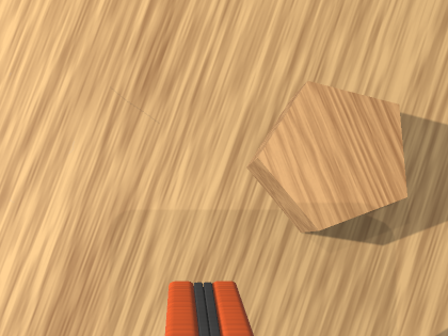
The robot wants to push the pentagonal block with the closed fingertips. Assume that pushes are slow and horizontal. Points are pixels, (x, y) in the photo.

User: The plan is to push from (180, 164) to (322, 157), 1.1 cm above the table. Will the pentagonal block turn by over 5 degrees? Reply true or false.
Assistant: false
